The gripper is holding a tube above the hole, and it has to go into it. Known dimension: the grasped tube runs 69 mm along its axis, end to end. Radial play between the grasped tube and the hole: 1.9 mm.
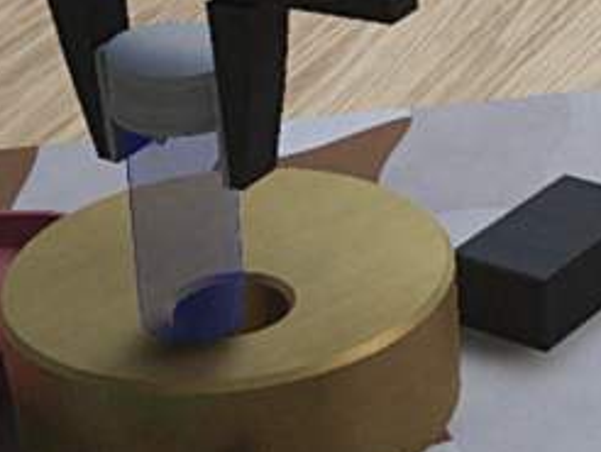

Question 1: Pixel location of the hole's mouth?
(229, 303)
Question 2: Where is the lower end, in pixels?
(192, 317)
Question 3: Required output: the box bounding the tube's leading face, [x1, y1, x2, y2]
[145, 293, 239, 343]
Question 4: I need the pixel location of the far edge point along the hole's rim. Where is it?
(225, 276)
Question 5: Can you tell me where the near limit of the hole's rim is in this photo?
(234, 332)
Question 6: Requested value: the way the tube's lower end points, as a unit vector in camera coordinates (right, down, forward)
[0.02, 0.84, 0.54]
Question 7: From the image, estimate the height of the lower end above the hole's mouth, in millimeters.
3.2 mm
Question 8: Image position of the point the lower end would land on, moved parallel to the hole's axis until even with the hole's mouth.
(194, 329)
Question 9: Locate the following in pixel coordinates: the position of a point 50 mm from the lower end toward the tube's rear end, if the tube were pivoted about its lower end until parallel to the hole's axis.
(166, 123)
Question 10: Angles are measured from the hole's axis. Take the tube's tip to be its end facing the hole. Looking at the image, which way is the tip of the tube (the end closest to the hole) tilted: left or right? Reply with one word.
left
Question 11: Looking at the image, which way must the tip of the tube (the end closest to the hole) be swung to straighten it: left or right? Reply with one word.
right
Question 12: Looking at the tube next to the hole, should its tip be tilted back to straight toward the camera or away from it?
Its tip should be tilted back toward the camera.
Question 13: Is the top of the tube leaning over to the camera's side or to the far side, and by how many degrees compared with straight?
To the camera's side, 3 degrees.
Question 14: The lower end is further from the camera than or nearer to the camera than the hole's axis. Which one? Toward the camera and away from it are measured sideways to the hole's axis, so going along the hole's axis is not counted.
nearer
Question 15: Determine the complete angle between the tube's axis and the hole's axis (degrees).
4°
